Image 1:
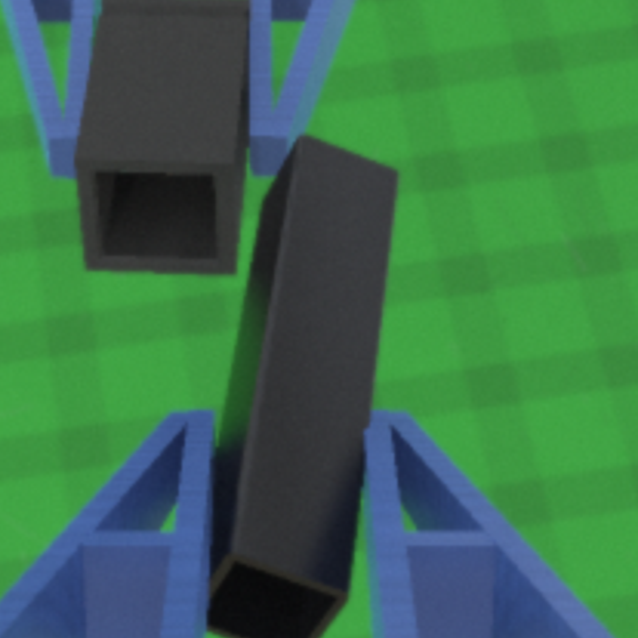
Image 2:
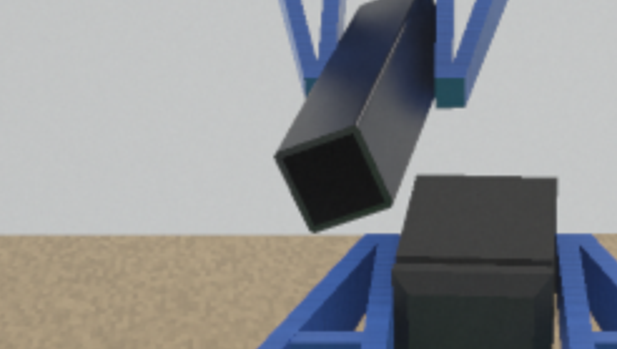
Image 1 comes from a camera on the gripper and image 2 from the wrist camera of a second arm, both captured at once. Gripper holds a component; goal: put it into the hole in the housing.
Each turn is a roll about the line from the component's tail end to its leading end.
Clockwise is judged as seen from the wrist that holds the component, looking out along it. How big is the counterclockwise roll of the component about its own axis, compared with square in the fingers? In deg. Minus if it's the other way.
-22.7

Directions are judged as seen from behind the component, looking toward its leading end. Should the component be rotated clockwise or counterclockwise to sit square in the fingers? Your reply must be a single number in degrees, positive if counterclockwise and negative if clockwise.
22.7

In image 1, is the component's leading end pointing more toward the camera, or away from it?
Away
